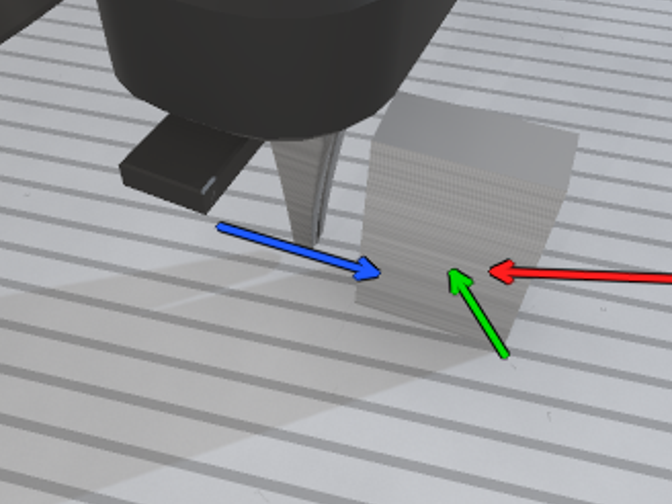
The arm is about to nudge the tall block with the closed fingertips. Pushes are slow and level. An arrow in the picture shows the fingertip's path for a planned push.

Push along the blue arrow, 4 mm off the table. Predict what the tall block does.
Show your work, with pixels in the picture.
The push goes from [220, 226] to [375, 273].
In the picture, it goes mostly right.
The center of mass is at [453, 228]. Projected to the push's height, it's at [438, 291].
The push's line passes through the center of mass.
Pushing right, through the center of mass, slides it with almost no turn.
Answer: It slides along with almost no turn.
